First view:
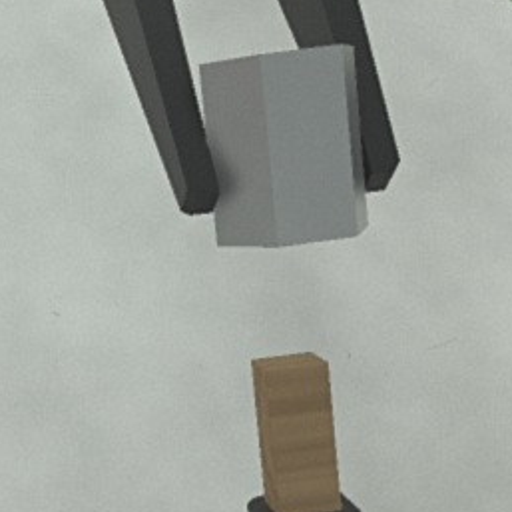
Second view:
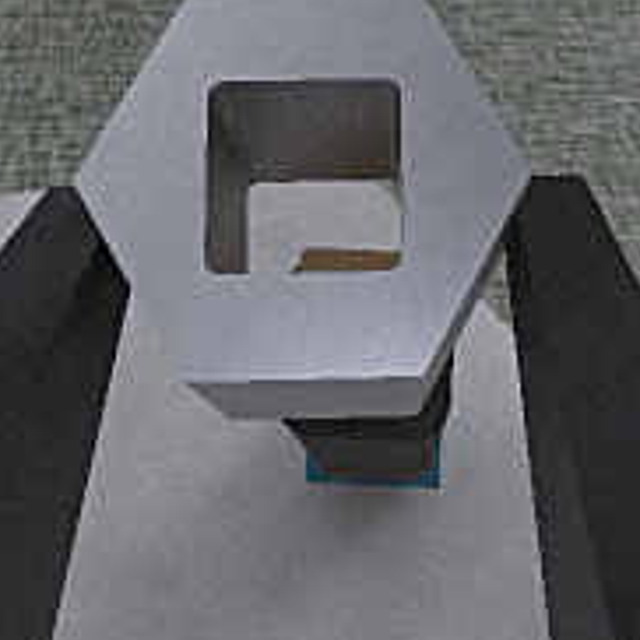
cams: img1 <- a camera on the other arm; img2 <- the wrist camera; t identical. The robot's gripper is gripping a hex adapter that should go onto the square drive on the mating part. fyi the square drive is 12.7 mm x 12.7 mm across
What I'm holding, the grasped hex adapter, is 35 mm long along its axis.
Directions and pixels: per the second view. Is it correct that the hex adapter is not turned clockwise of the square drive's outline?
Yes

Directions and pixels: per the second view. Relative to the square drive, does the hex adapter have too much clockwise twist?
No.

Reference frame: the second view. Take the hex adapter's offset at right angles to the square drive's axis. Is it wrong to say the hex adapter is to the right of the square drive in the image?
Yes

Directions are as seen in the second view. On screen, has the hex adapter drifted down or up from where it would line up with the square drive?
Up

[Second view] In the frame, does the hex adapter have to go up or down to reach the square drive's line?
It has to go down in the frame.
